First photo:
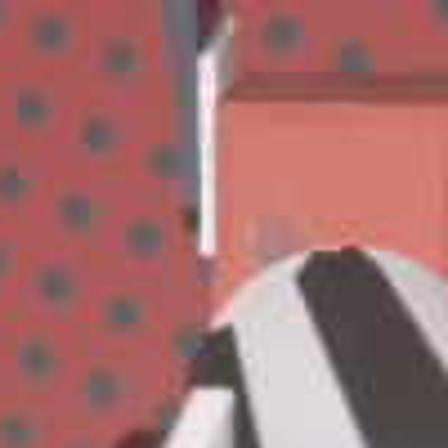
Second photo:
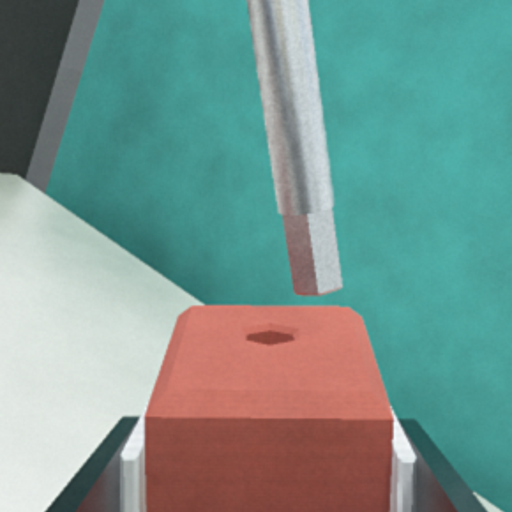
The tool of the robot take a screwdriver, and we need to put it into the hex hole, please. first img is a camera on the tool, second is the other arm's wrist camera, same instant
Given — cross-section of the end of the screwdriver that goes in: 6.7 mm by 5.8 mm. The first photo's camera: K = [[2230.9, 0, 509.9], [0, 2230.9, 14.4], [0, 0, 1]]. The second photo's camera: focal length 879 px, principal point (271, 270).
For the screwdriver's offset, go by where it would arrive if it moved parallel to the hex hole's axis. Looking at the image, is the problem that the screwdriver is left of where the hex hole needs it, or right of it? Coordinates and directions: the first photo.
It's left of it.
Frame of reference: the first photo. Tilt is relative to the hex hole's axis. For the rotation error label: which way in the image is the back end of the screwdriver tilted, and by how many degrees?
Right, 9.1°
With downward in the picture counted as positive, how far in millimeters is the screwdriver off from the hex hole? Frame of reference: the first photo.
-9 mm
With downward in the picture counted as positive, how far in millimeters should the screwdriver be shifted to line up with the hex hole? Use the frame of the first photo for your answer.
+9 mm
